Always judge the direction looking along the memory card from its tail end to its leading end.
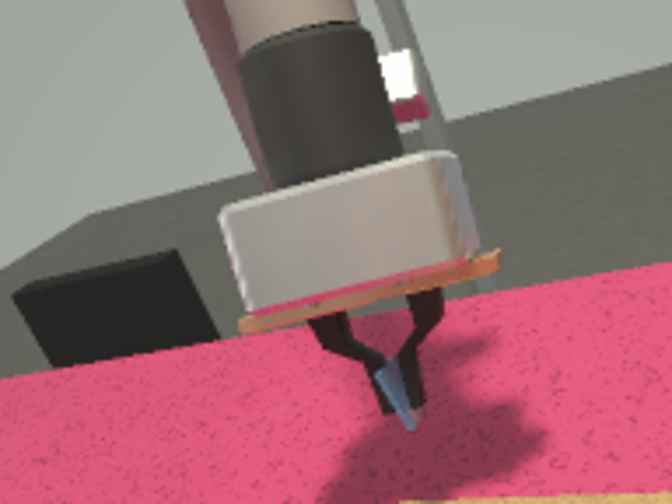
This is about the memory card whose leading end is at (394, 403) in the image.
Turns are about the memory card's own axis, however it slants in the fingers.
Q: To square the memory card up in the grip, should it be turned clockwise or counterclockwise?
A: Counterclockwise
